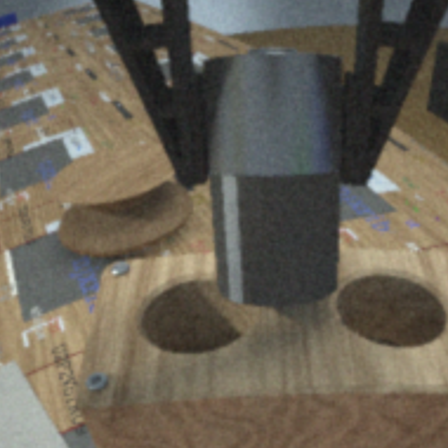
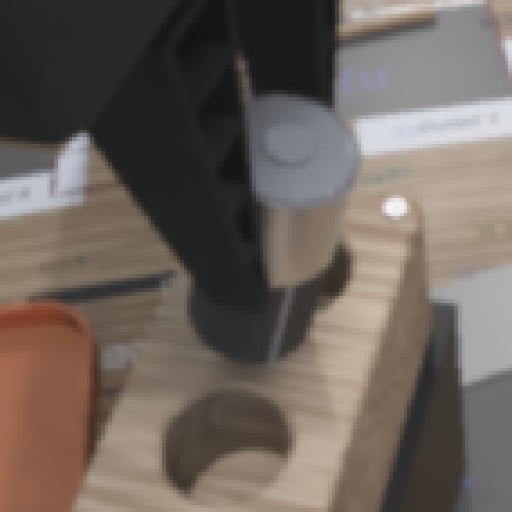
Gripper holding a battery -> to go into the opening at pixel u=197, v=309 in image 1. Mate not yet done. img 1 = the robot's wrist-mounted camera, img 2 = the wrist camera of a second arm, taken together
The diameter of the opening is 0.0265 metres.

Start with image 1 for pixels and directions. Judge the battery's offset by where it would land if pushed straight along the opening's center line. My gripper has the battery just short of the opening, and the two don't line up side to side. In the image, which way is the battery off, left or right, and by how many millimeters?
Right, 18.2 mm
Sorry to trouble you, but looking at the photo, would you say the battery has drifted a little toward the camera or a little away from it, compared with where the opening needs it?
toward
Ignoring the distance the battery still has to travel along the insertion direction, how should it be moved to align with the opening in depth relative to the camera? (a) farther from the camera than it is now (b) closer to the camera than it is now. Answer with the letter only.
a
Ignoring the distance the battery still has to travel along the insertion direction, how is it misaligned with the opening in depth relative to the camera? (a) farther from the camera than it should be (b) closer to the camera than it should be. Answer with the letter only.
b
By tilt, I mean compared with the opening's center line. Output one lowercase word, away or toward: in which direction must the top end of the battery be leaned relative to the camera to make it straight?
toward
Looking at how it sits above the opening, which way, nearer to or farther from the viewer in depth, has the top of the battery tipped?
Away from the viewer
